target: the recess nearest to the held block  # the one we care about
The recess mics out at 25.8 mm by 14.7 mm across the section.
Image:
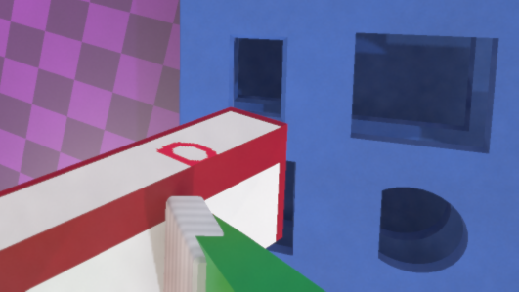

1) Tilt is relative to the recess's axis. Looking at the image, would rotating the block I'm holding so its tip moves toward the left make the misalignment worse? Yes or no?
No
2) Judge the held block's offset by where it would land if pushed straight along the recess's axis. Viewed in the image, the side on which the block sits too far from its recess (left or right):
Right
